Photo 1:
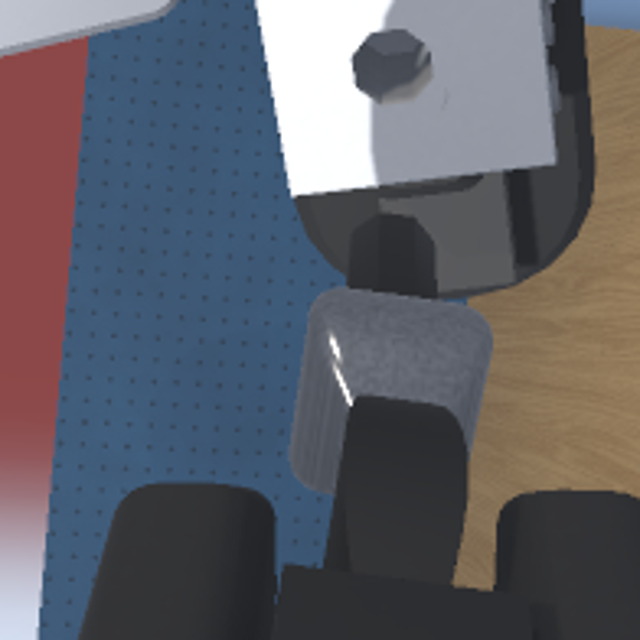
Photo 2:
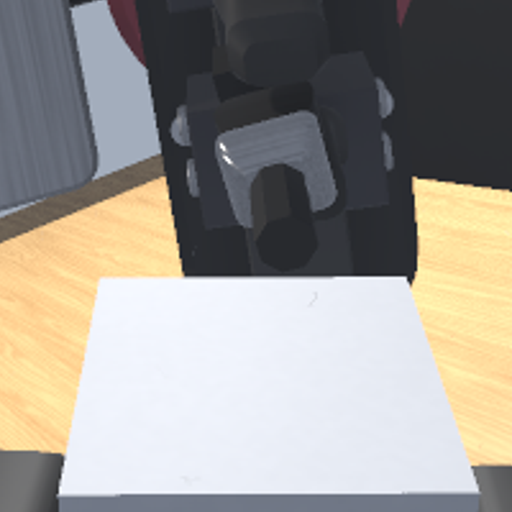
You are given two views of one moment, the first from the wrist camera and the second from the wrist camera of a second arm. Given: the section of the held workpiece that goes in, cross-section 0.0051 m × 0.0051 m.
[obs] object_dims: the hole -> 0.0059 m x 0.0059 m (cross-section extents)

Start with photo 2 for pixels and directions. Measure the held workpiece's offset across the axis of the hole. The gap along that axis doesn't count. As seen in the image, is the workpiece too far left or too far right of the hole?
Too far right
